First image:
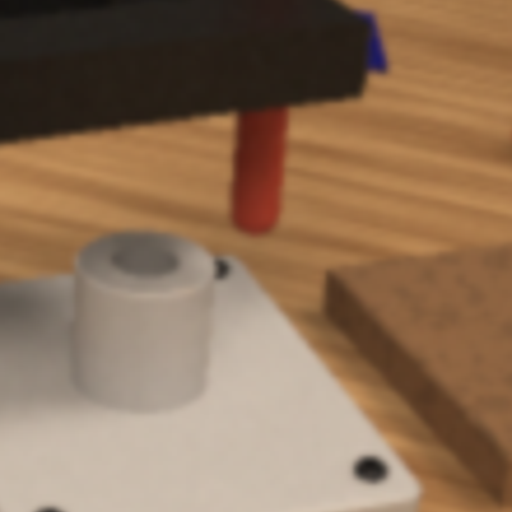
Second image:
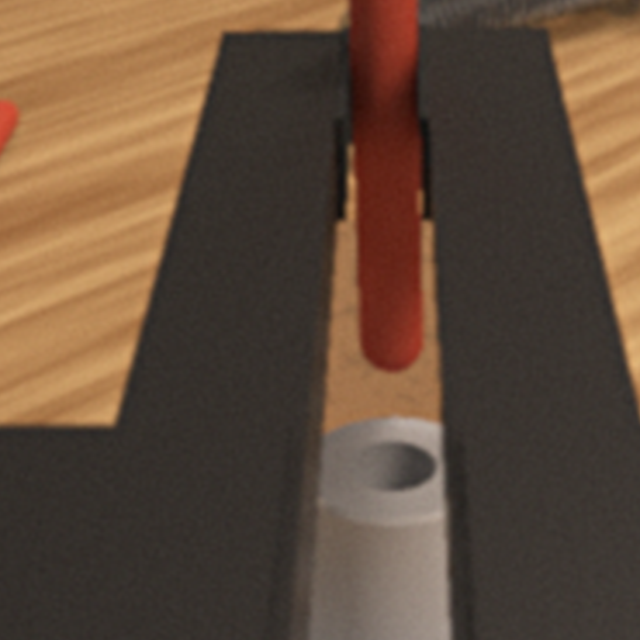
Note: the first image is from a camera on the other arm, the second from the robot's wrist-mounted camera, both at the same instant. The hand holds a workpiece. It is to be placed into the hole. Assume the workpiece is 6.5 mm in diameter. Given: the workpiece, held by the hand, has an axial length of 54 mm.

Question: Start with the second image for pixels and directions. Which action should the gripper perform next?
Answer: Shift the workpiece 0.0150 m towards the camera. Then push it straight in.
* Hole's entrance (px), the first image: (145, 261)
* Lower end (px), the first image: (253, 233)
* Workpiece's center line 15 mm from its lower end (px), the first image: (261, 126)
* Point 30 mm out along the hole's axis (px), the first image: (156, 39)
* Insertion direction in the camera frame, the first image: [-0.01, 0.81, 0.59]
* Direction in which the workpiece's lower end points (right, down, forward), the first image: [-0.01, 0.81, 0.59]
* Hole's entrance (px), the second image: (392, 465)
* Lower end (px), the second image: (392, 368)
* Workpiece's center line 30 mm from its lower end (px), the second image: (384, 89)
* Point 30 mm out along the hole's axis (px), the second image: (383, 166)
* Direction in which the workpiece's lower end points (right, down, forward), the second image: [0.04, 0.97, 0.25]
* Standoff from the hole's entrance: 0.0016 m
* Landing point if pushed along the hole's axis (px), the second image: (392, 383)
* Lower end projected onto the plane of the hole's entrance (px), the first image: (252, 244)
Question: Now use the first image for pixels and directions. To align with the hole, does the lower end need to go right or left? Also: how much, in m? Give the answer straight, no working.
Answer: Left, 0.0134 m
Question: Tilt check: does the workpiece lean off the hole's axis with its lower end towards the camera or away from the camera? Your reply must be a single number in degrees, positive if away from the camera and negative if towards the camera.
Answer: 0
